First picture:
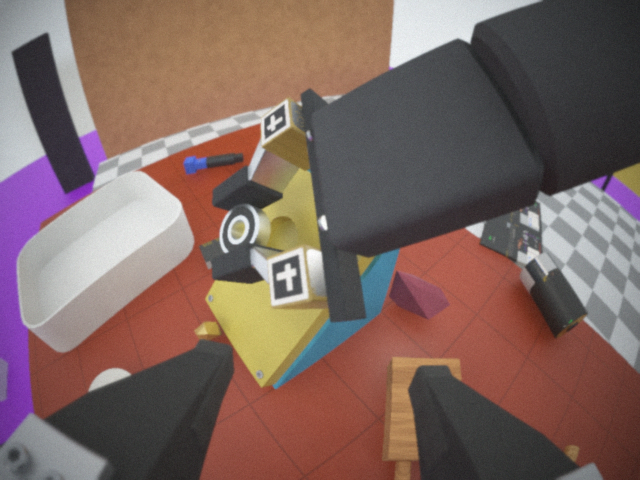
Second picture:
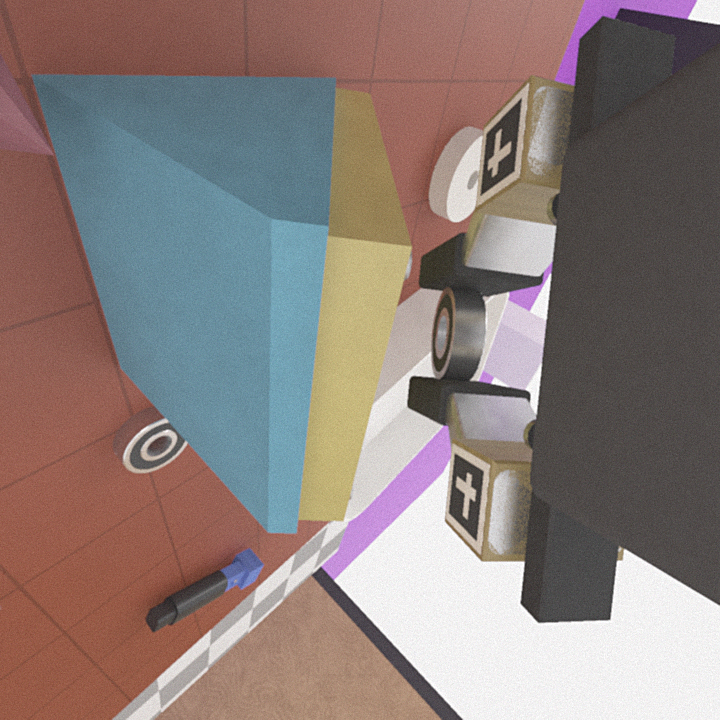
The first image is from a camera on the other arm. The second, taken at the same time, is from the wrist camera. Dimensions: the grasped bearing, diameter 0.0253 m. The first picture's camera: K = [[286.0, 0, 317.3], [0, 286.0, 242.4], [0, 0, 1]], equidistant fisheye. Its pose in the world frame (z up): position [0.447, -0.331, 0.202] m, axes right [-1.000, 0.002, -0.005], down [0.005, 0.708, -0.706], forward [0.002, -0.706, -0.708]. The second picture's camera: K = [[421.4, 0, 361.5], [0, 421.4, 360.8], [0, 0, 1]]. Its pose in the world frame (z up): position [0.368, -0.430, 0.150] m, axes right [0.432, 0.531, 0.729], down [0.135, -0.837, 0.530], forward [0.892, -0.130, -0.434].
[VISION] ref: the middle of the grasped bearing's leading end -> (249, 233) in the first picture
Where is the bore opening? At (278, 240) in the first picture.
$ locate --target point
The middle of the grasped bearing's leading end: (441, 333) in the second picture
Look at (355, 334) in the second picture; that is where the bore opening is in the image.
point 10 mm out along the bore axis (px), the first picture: (265, 236)
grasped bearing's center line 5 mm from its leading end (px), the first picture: (242, 231)
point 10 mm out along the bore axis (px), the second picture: (391, 338)
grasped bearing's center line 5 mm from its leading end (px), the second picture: (459, 335)
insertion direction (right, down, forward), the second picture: [-0.99, -0.09, -0.13]
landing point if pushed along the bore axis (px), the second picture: (357, 324)
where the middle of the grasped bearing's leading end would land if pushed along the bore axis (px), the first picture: (282, 243)
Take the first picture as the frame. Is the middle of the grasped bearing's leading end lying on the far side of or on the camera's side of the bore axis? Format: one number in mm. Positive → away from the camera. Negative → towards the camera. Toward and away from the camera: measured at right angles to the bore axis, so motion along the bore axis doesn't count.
-3.3
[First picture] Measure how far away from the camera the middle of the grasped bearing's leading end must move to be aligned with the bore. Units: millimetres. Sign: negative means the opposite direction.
+3.3
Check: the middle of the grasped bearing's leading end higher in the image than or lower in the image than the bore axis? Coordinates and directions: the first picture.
lower
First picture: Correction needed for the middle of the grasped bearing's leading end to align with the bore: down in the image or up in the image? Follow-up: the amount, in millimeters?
up, 1.2 mm
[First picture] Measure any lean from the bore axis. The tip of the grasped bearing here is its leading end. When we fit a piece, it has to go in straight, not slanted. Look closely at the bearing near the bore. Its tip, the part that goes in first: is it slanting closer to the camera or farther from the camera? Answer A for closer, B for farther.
B
